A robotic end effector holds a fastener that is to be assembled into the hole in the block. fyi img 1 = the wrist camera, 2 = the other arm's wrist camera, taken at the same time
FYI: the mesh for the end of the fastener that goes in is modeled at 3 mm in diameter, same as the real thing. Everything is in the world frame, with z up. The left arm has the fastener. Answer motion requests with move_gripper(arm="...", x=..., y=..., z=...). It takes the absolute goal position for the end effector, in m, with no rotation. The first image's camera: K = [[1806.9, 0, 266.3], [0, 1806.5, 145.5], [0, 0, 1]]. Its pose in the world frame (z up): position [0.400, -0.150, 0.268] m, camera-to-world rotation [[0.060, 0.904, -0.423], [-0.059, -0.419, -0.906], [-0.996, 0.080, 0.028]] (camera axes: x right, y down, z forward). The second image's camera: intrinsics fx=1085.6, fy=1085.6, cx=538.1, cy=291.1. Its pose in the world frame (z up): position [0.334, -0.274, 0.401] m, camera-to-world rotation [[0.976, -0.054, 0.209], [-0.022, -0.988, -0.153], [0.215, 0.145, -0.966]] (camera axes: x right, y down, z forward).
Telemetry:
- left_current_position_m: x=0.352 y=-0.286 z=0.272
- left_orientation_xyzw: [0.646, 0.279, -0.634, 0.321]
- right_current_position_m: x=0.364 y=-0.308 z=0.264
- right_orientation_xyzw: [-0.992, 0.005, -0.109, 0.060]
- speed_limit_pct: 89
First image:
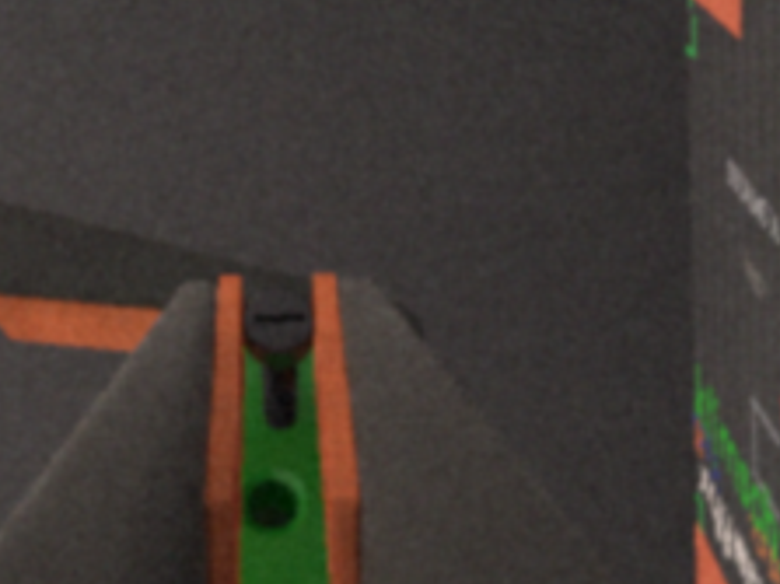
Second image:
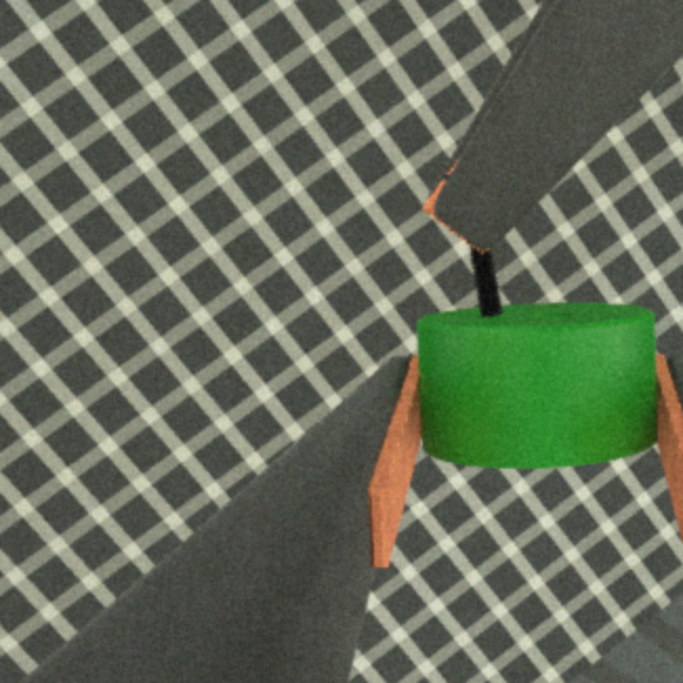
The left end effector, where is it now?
x=0.352 y=-0.286 z=0.272
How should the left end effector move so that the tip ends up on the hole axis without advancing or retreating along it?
move_gripper(arm="left", x=0.359, y=-0.286, z=0.273)
